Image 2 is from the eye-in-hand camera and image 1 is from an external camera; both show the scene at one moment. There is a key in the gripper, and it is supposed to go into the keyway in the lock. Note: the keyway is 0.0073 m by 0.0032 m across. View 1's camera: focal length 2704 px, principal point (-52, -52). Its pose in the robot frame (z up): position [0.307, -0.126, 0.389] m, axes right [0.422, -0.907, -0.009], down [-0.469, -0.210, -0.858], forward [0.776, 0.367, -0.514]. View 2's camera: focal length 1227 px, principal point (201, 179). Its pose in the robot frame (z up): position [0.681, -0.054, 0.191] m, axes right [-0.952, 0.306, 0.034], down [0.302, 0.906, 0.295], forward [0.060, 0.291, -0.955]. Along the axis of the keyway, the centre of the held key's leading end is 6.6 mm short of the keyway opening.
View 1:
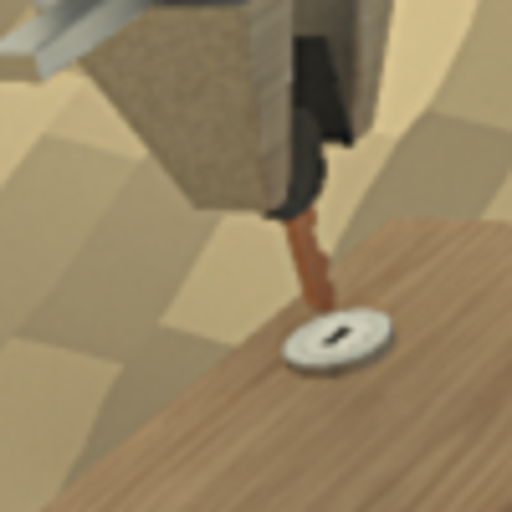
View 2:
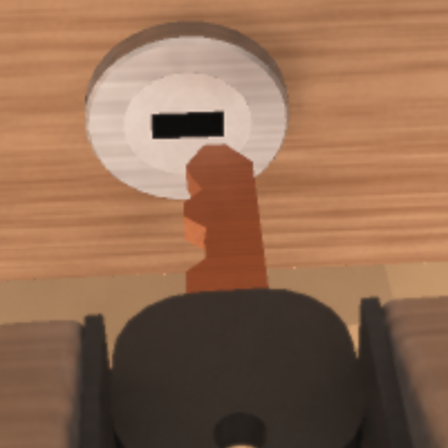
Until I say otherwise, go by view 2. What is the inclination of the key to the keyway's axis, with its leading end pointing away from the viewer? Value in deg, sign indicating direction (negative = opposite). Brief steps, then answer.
Leading end at (214, 156)
30 mm back along its center line: (235, 393)
If it were straight, that would be at (235, 402)
The difference has a component of 8.8 px toward the viewer
At about 8.41 px/mm, that's 8.8 / 8.41 = 1.0 mm
Its tail end leans asin(1.0 / 30) = 2° that way, so its leading end points away from the viewer
Answer: 2

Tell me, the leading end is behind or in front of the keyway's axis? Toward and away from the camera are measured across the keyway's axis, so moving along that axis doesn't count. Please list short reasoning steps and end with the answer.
View 2: leading end at (214, 156), keyway at (187, 125)
View 1: leading end at (325, 311), keyway at (337, 336)
Let g be the gap along the axis, d the offset away from view 2's camera, and s the offset to the right in view 2
s ≈ 2.4 mm
In view 2 it looks 3.1 mm out along the axis: 0.61 g + 0.79 d - 0.01 s = 3.1
In view 1 it looks 4.9 mm out along the axis: 0.91 g + 0.27 d - 0.32 s = 4.9
Solving: g = 6.6 mm, d = -1.1 mm
Answer: In front
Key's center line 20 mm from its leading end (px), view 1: (298, 213)
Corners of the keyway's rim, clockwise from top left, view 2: (150, 113), (224, 110), (224, 136), (152, 139)
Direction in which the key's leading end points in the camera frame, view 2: [-0.05, -0.62, 0.78]
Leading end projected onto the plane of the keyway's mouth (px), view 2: (211, 113)
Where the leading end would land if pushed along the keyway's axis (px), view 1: (335, 343)
